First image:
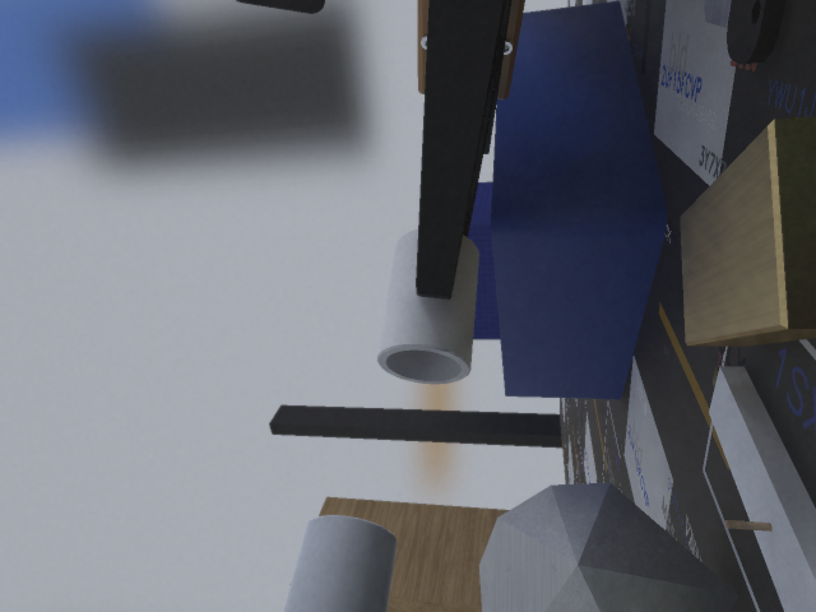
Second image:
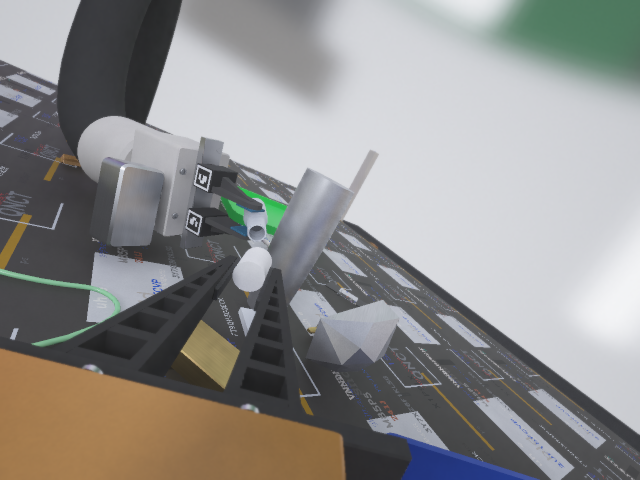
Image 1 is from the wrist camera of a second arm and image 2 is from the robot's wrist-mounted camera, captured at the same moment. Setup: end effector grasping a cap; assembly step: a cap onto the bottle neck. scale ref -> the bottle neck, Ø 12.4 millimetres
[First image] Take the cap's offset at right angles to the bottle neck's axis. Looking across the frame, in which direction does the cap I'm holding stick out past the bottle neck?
To the right.
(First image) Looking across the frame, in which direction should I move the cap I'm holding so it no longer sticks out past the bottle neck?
To the left.
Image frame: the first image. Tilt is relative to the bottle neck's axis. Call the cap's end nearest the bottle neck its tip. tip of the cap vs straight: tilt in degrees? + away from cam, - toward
+13°
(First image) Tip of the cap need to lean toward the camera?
Yes
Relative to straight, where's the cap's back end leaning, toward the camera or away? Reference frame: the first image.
It's leaning toward the camera.
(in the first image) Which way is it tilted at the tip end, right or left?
right
